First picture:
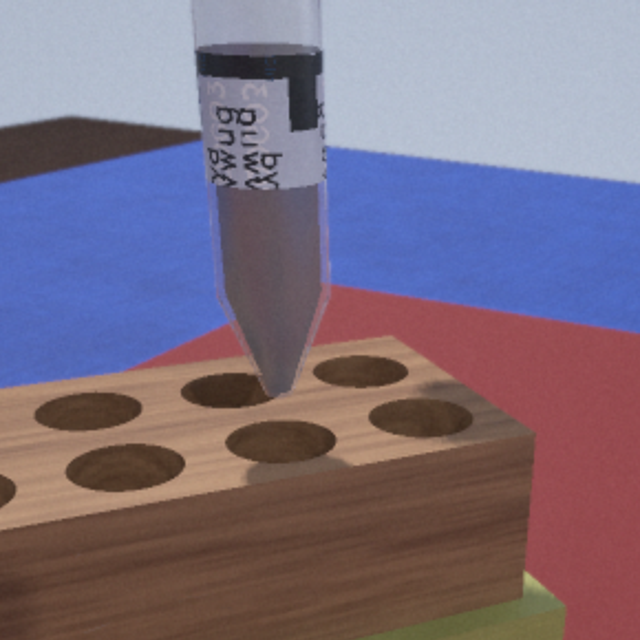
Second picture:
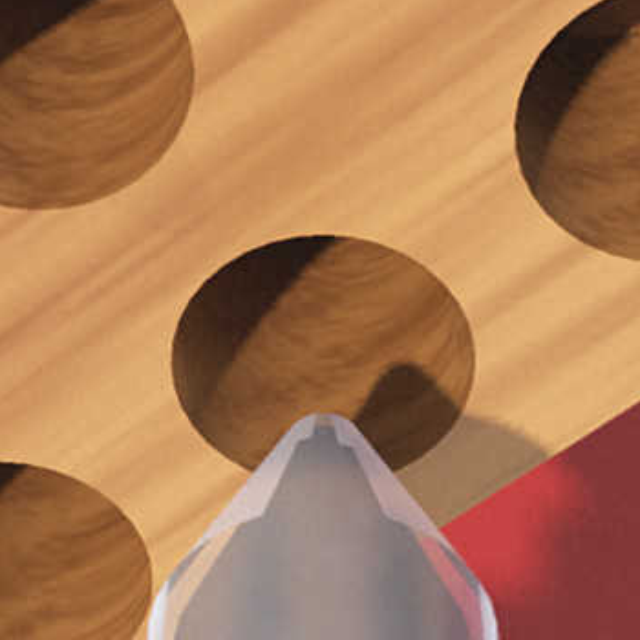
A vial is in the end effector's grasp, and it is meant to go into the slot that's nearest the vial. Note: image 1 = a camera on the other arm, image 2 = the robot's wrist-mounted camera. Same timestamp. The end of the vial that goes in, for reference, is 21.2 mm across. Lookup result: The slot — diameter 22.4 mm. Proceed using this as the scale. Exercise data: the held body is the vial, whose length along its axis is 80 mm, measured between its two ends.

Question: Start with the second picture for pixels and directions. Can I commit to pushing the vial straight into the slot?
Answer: Yes. It's lined up and straight, so push it straight in.
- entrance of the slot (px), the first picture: [281, 440]
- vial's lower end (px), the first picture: [279, 393]
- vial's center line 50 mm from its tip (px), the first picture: [262, 112]
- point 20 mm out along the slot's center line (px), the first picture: [276, 342]
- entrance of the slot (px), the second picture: [323, 364]
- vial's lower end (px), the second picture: [323, 444]
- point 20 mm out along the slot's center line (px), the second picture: [323, 550]
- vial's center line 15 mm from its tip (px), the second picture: [322, 598]
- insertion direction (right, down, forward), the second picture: [0.00, -0.43, 0.90]
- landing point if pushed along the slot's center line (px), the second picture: [323, 359]
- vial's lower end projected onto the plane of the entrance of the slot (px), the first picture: [282, 439]
